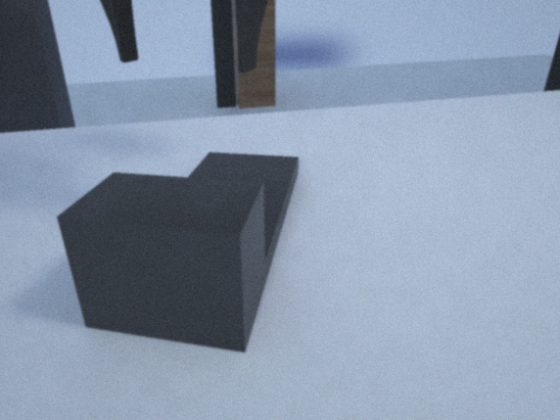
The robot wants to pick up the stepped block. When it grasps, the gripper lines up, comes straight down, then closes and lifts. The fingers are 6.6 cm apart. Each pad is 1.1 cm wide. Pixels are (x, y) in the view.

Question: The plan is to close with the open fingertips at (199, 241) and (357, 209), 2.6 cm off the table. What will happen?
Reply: A finger hits the stepped block on the way in.
